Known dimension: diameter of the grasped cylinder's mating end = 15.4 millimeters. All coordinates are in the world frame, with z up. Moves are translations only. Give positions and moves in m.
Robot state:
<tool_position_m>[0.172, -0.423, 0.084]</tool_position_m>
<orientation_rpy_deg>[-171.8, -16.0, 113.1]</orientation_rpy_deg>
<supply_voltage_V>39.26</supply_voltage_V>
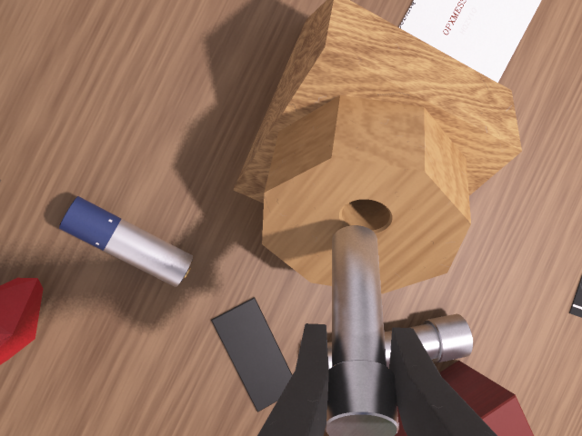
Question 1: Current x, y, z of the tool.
[0.172, -0.423, 0.084]
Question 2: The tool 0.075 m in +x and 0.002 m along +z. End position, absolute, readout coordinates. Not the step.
[0.247, -0.423, 0.086]
